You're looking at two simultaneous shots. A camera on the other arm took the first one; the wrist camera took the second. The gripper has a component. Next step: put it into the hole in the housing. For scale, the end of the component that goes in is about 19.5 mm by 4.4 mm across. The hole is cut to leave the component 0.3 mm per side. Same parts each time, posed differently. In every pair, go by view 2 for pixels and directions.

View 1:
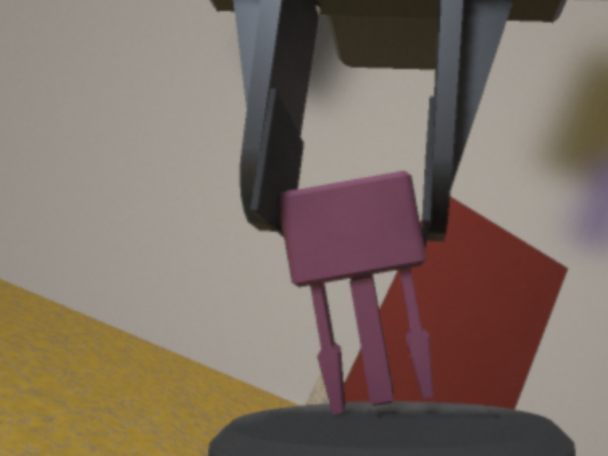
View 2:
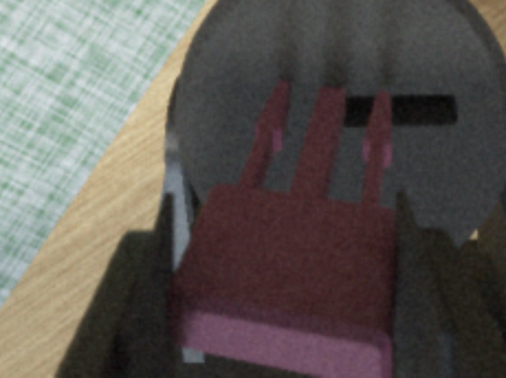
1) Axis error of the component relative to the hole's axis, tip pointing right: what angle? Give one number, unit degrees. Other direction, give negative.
11

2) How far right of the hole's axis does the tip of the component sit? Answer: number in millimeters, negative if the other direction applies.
-9

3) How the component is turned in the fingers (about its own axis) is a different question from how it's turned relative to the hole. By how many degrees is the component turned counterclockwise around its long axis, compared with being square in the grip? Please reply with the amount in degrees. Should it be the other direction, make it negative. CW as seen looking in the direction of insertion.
2

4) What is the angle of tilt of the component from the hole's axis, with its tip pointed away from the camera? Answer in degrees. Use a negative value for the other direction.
-15

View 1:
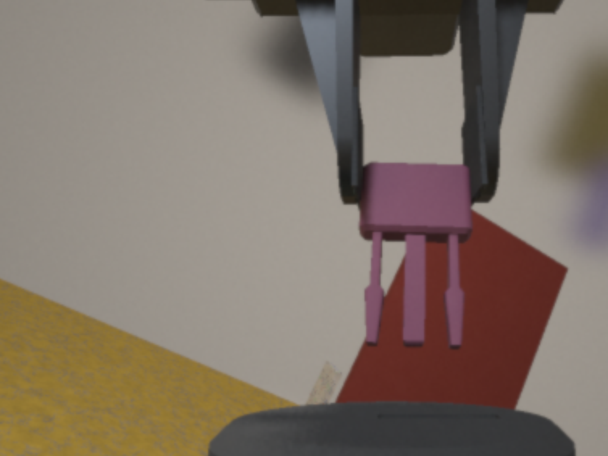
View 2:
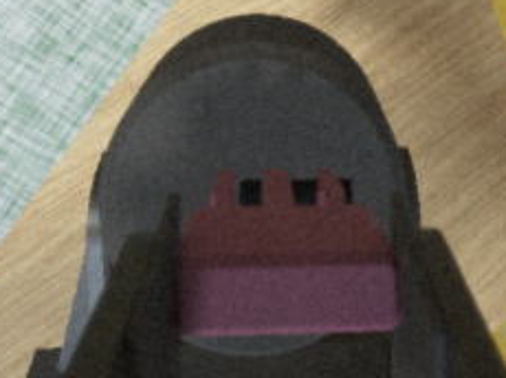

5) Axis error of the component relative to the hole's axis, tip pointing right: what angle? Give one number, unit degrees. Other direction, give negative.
-2

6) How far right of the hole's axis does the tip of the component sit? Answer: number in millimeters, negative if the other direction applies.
-3

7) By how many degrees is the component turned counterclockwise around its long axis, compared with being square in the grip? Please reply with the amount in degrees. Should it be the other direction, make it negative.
0

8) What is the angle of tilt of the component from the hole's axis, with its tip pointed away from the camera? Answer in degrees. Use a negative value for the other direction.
10
